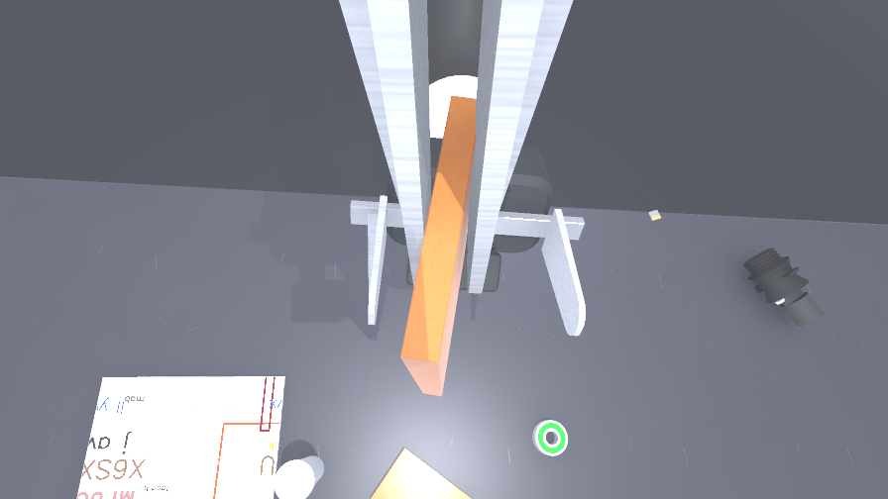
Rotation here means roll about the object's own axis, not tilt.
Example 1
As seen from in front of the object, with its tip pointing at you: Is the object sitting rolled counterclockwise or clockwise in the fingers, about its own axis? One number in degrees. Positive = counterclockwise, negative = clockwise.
8
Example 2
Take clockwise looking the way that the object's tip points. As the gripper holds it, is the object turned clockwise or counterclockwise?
clockwise
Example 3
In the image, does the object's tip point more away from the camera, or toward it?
away
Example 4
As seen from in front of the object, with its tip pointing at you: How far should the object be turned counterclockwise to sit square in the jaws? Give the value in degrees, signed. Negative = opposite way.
-8
